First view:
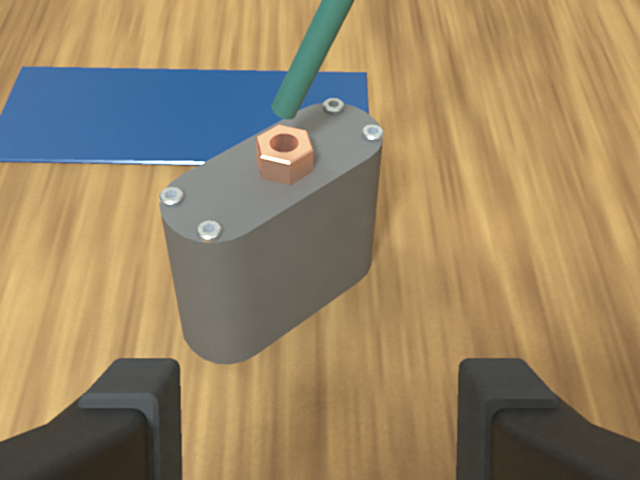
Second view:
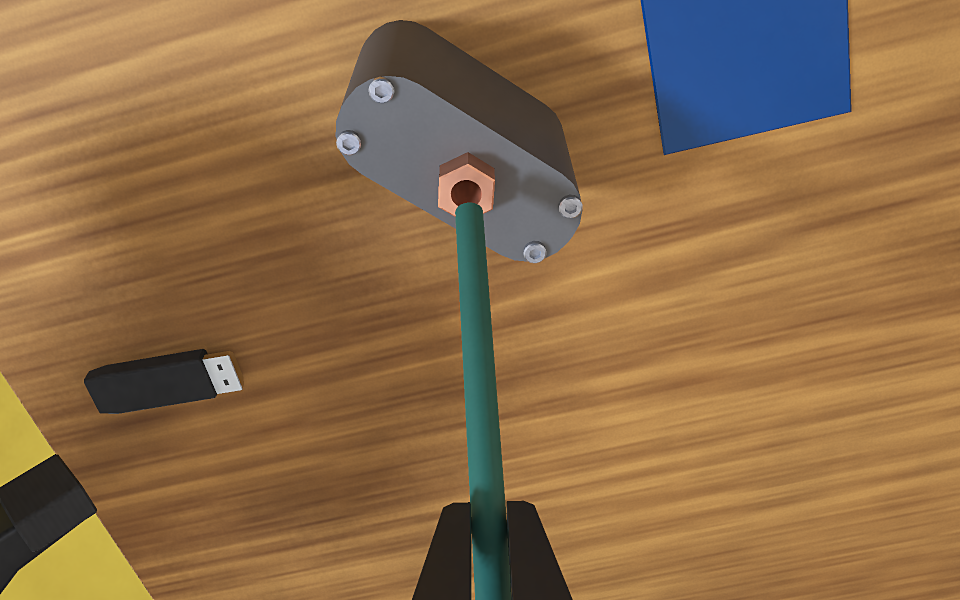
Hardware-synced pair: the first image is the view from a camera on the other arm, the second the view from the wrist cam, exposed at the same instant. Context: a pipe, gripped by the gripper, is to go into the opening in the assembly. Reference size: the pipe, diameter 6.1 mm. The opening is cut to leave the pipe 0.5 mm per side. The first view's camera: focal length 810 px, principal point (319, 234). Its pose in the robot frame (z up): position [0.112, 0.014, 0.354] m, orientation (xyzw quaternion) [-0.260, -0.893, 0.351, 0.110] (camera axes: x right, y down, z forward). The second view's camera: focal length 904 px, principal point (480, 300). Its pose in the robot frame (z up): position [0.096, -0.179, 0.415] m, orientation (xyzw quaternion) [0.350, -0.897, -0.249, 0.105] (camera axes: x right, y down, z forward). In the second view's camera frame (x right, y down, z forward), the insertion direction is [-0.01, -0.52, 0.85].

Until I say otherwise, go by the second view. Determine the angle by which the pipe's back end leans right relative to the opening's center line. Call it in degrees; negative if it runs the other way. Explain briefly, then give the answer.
Tip at (469, 212)
50 mm back along its center line: (481, 410)
If it were straight, that would be at (470, 338)
The difference has a component of 11.5 px right
At about 5.58 px/mm, that's 11.5 / 5.58 = 2.1 mm
Its back end leans asin(2.1 / 50) = 2° that way, so its tip points left
So: +2
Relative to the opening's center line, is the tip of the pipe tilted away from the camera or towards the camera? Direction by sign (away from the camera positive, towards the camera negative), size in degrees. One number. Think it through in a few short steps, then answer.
If it were straight, the pipe would be seen about 26° from end-on
It's seen about 47° from end-on
Its back end leans 47 - 26 = 21° away from the camera, so its tip points towards the camera
So: -21
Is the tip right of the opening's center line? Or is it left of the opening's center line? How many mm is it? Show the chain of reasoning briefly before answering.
Tip at (469, 212), opening at (466, 194)
Gap along the axis ≈ 9.5 mm
Pushed straight in, it lands at (468, 194)
Its miss has a component of 2.6 px right
Scale that way ≈ 4.38 px/mm
Offset = 2.6 / 4.38 = 0.6 mm
So: right, 0.6 mm
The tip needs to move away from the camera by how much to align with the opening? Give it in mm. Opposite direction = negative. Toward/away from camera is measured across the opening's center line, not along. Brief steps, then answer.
The second view: tip at (469, 212), opening at (466, 194)
The first view: tip at (283, 110), opening at (284, 142)
Let g be the gap along the axis, d the offset away from the second view's camera, and s the offset to the right in the second view
s ≈ 0.6 mm
In the second view it looks 3.9 mm out along the axis: 0.42 g + 0.91 d = 3.9
In the first view it looks 7.6 mm out along the axis: 0.76 g - 0.19 d + 0.62 s = 7.6
Solving: g = 9.5 mm, d = -0.1 mm
So: +0.1
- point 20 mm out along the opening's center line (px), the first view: (282, 74)
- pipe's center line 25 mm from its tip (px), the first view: (325, 26)
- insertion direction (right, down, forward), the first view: [-0.01, 0.68, 0.73]
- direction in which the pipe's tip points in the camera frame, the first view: [-0.38, 0.59, 0.71]
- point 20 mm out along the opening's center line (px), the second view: (466, 234)
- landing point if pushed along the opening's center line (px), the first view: (284, 141)
